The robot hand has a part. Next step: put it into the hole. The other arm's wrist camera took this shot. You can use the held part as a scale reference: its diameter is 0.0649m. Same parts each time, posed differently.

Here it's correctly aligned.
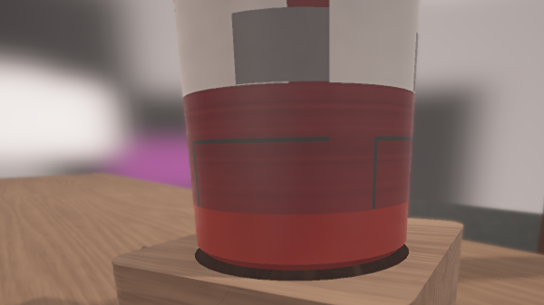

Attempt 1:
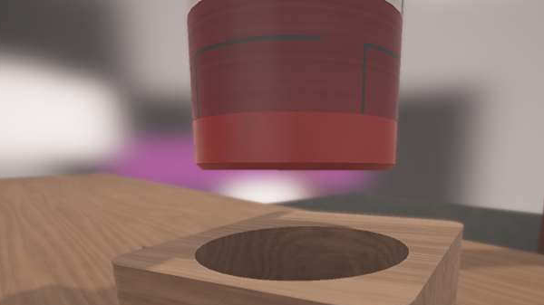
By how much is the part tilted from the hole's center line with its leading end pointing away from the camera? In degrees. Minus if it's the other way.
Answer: -3
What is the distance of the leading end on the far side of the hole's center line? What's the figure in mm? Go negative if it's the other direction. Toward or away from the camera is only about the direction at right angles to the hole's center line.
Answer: 11.9
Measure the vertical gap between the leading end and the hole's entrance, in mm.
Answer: 23.4 mm
